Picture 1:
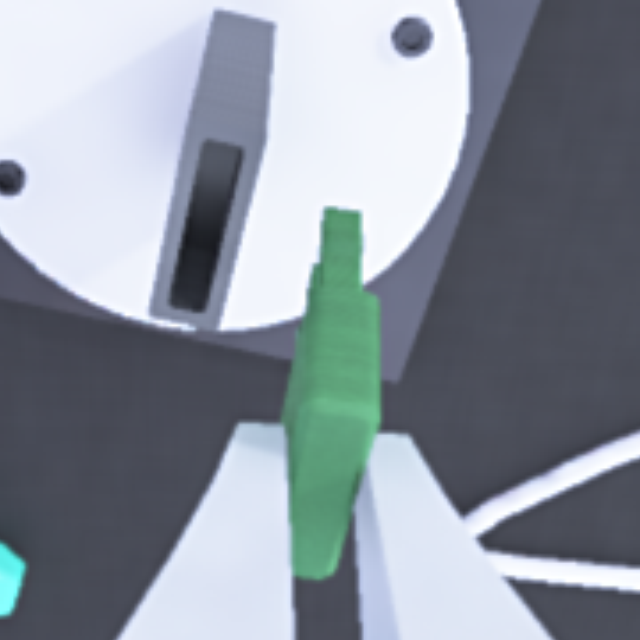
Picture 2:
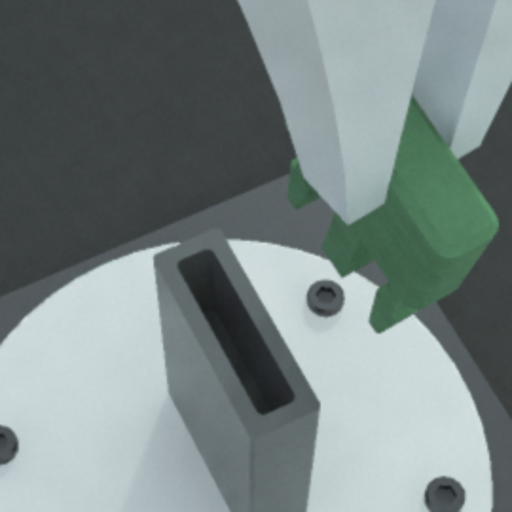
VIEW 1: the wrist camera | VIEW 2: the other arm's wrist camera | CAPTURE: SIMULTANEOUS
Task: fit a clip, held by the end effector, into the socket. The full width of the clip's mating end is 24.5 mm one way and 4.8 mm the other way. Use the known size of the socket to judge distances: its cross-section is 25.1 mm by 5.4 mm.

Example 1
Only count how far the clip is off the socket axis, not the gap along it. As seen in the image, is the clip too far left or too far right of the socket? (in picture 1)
Too far right
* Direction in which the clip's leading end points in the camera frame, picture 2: [-0.08, 0.31, 0.95]
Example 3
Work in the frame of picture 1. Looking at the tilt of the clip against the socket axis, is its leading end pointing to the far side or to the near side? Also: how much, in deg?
Near side, 10°
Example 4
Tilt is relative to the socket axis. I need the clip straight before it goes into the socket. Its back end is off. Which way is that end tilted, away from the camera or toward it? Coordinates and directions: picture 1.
Away from the camera.
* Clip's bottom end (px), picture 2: [346, 255]
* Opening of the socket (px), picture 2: [234, 329]
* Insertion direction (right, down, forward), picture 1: [0.05, -0.56, 0.83]
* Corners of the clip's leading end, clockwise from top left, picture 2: [285, 195], [316, 178], [408, 317], [377, 335]
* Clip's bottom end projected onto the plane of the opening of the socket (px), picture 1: [327, 255]
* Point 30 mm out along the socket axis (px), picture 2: [233, 208]
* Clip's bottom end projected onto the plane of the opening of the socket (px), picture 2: [343, 277]
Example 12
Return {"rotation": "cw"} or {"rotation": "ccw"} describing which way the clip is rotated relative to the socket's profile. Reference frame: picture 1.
{"rotation": "ccw"}
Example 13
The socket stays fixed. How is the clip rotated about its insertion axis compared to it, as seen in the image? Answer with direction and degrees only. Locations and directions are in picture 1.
counterclockwise 5 degrees
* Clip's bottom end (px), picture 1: [327, 277]
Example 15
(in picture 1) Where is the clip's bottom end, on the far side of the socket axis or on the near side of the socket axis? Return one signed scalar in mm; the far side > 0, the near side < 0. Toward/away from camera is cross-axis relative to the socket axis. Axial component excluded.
+2.4
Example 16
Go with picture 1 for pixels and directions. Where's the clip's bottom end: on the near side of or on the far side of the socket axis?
Far side
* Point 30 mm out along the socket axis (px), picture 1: [182, 360]
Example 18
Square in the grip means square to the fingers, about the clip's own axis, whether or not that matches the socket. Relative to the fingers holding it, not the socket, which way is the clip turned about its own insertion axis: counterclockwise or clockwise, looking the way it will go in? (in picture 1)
Clockwise
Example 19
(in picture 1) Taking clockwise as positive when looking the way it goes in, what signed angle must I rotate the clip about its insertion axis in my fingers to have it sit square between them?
-3°
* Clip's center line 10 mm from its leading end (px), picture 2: [359, 226]
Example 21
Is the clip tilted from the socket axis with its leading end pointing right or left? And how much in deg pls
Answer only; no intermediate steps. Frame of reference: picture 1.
Right, 1°
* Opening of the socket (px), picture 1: [204, 230]
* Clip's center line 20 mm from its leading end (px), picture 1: [323, 390]
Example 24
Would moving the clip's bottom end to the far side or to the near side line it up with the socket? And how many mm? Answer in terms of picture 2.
Near side, 8.8 mm
